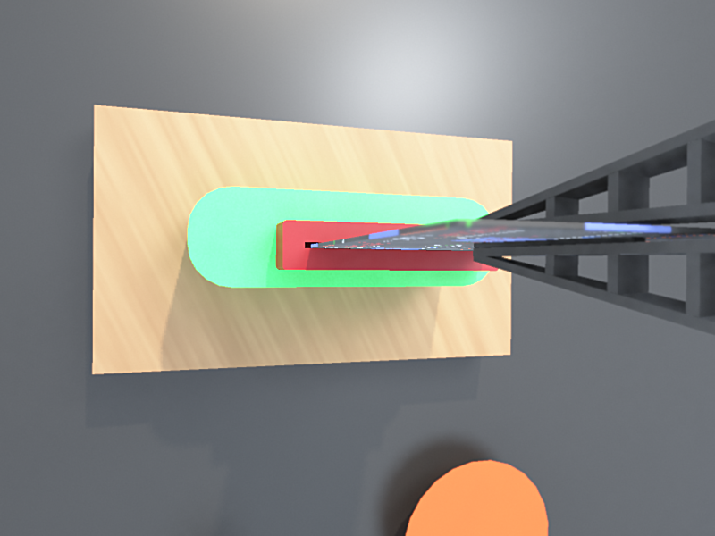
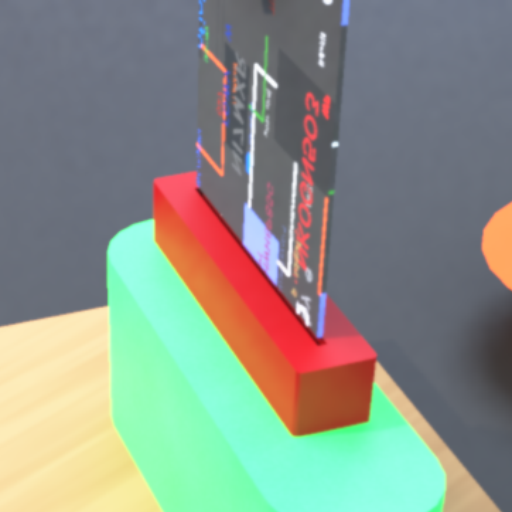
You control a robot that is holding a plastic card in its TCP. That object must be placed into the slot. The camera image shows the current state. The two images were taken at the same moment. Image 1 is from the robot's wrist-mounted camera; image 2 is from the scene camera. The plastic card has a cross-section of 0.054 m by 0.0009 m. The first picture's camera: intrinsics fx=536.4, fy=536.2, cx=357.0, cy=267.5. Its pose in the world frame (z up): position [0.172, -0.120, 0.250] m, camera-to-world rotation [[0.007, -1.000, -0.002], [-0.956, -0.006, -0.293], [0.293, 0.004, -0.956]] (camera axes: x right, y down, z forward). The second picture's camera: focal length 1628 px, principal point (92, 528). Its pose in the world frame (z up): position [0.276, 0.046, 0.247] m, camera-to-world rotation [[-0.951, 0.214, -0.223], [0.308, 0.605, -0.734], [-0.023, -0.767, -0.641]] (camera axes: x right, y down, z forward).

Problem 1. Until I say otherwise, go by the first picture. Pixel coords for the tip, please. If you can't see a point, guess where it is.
(402, 247)
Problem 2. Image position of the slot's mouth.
(397, 246)
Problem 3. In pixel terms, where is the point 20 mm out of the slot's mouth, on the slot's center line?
(426, 244)
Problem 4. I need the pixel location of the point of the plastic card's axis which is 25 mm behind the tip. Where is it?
(439, 244)
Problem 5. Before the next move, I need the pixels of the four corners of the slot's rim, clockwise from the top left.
(306, 242), (479, 245), (479, 251), (306, 248)
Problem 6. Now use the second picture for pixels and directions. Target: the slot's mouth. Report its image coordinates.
(256, 260)
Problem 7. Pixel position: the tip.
(254, 255)
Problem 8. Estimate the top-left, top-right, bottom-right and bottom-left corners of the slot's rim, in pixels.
(195, 190), (204, 188), (325, 342), (316, 344)
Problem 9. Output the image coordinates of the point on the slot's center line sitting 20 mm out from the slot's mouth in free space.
(261, 152)
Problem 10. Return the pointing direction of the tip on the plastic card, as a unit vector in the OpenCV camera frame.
[0.02, 0.77, 0.64]
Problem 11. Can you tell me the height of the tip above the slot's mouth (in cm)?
0.0
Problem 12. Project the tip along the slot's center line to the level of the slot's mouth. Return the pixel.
(254, 256)
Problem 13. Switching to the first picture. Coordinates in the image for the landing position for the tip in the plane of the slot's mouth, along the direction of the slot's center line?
(401, 247)
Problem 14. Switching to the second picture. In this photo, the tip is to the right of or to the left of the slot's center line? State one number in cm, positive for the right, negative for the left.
0.0
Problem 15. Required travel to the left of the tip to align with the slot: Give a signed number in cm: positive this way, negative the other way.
0.0
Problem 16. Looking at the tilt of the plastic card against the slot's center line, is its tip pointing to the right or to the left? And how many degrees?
0°
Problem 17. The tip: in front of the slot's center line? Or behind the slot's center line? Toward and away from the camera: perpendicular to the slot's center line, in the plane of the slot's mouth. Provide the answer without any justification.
Behind
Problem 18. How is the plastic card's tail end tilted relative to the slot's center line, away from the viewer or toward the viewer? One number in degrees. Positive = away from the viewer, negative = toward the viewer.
0
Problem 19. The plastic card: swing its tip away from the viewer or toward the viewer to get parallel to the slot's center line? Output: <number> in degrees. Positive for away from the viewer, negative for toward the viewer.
0
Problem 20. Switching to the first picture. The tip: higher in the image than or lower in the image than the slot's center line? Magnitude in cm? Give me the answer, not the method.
0.0 cm
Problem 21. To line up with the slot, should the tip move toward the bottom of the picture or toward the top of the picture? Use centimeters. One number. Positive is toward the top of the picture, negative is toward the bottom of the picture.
0.0
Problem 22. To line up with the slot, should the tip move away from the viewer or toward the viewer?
Toward
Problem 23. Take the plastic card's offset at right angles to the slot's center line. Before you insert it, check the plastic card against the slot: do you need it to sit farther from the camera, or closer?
Closer
